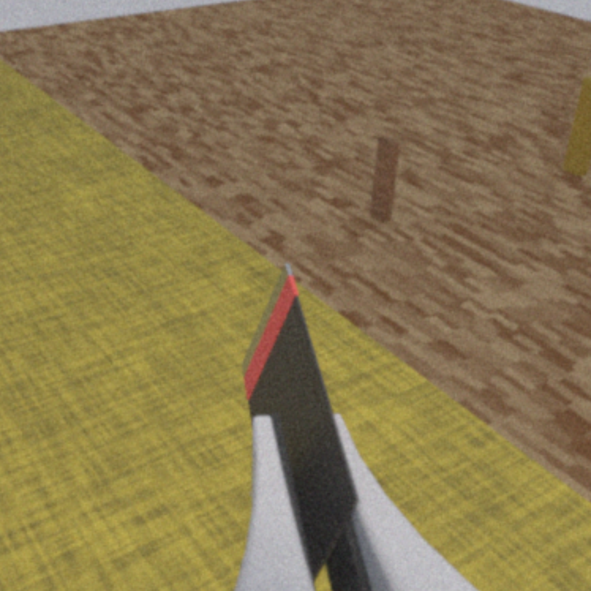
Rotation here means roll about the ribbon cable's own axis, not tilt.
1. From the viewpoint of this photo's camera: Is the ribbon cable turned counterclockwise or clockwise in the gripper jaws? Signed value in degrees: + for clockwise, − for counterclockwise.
19
